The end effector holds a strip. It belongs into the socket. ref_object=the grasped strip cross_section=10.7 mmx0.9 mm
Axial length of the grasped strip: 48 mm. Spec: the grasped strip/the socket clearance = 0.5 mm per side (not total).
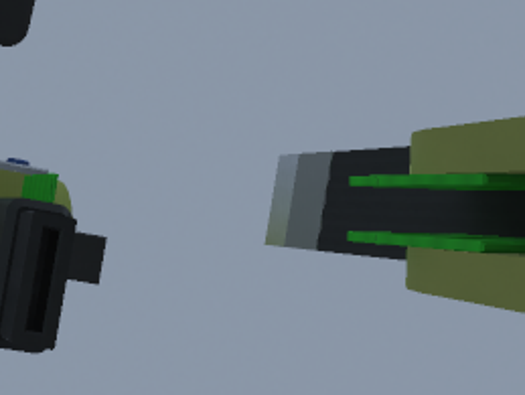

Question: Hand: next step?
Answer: Shift the strip 12.6 mm toward the bottom of the picture and 26.8 mm to the near side. Then slide it straight in.
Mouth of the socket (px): (43, 280)
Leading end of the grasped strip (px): (275, 200)
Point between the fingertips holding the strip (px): (470, 212)
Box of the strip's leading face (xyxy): [264, 155, 285, 245]
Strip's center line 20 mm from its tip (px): (392, 202)
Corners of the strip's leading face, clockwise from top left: (279, 155), (285, 156), (271, 245), (264, 244)
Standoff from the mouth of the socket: 0.1 mm
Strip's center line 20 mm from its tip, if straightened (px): (392, 202)
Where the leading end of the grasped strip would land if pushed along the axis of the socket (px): (274, 200)
